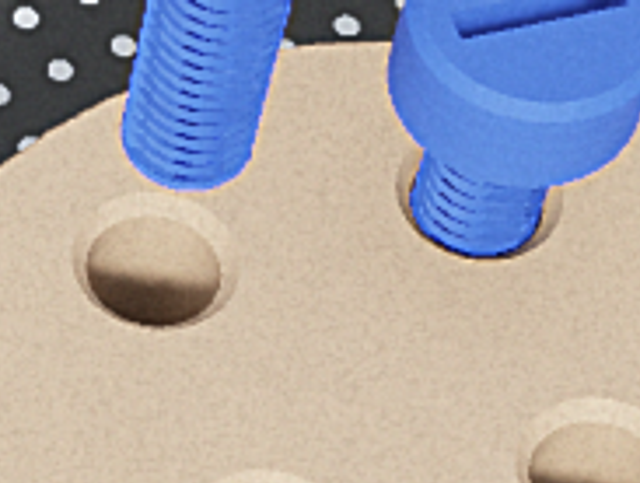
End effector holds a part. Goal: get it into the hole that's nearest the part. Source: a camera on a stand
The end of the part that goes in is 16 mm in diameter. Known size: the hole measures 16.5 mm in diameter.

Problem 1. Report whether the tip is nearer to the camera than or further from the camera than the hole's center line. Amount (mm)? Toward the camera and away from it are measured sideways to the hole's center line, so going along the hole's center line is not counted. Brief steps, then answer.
Tip at (185, 138), hole at (155, 260)
Gap along the axis ≈ 24.8 mm
Pushed straight in, it lands at (156, 266)
Its miss has a component of 5.7 px nearer to the camera
Scale that way ≈ 6.7 px/mm
Offset = 5.7 / 6.7 = 0.9 mm
So: 0.9 mm nearer

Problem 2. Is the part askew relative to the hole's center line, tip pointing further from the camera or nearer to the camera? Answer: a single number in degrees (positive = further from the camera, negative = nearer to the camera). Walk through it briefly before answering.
Tip at (185, 138)
20 mm back along its center line: (211, 33)
If it were straight, that would be at (211, 27)
The difference has a component of 5.3 px nearer to the camera
At about 7.01 px/mm, that's 5.3 / 7.01 = 0.8 mm
Its rear end leans asin(0.8 / 20) = 2° that way, so its tip points further from the camera
So: +2

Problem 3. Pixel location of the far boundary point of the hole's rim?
(168, 207)

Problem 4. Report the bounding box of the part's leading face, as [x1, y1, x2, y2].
[124, 87, 247, 190]

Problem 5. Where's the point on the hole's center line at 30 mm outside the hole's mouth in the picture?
(191, 104)

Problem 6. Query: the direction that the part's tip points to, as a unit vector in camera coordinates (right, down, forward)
[-0.02, 0.42, 0.91]

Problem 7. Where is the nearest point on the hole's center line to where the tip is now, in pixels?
(185, 132)
